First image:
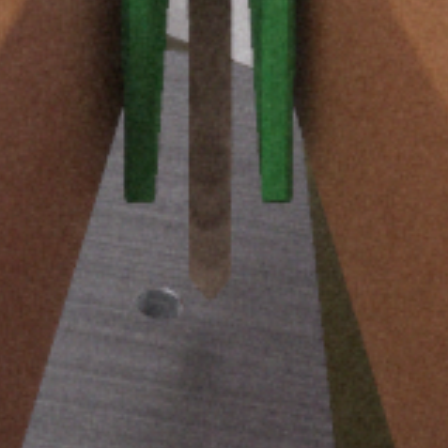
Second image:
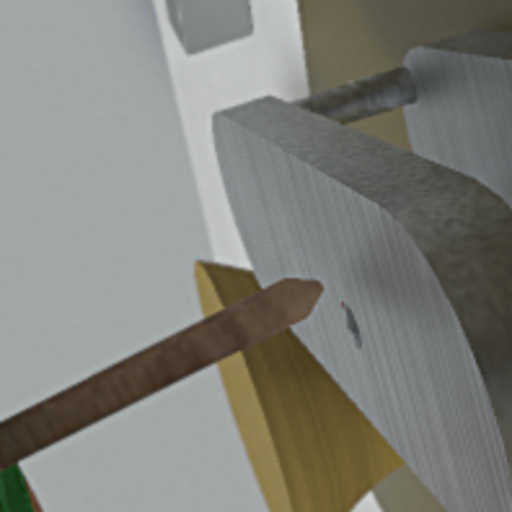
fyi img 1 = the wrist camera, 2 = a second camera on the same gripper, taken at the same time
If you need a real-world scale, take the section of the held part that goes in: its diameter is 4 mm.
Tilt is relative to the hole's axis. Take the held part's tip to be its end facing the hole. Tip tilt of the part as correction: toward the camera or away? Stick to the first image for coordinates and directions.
As correction, the tip should be tilted 6.3° toward the camera.
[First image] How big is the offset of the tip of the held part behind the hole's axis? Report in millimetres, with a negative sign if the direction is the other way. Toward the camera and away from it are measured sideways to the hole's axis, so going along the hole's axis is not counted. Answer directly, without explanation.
-0.1
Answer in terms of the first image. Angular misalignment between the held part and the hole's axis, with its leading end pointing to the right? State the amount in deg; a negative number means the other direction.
8.4
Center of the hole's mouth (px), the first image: (159, 303)
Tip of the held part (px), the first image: (210, 295)
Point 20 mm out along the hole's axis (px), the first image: (191, 98)
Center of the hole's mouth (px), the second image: (351, 325)
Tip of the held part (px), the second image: (320, 285)
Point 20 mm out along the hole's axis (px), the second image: (139, 386)
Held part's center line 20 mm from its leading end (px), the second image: (122, 384)
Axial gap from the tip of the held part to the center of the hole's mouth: 1.8 mm
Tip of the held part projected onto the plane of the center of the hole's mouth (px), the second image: (340, 279)
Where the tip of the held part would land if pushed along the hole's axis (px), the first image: (207, 313)
